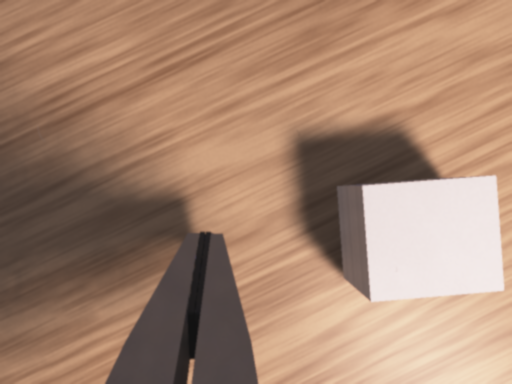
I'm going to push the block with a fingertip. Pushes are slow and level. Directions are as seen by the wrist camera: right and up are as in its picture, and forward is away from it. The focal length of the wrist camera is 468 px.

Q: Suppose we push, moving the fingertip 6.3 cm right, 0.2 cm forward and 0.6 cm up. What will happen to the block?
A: It slides along with almost no turn.

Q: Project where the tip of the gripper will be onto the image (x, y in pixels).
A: [410, 232]

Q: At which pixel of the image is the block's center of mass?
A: [411, 232]
